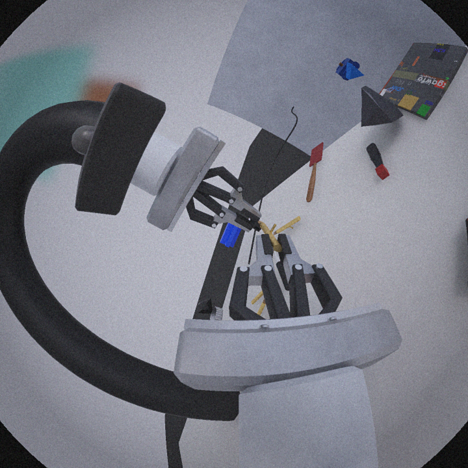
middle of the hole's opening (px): x=256, y=228
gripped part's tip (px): x=260, y=222
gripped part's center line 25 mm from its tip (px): x=265, y=229
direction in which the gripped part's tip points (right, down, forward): [-0.05, -0.34, 0.94]
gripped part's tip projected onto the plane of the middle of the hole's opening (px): x=260, y=222
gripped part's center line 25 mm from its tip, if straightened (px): x=264, y=233
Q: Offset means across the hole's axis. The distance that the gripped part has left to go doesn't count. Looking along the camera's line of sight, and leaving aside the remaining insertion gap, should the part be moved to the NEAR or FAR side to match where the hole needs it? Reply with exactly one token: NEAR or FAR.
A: FAR
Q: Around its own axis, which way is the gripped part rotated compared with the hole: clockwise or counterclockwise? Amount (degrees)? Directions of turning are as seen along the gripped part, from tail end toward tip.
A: Hard to tell from this view: somewhere between 5° clockwise and 40° counterclockwise. A closer look or another angle would help.
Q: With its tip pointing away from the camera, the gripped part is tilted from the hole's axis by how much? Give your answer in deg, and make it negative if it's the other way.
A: 8
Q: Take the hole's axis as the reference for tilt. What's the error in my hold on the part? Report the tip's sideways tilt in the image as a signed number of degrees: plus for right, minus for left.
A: -4°
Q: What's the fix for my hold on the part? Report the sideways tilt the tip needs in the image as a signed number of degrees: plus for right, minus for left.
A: 4°
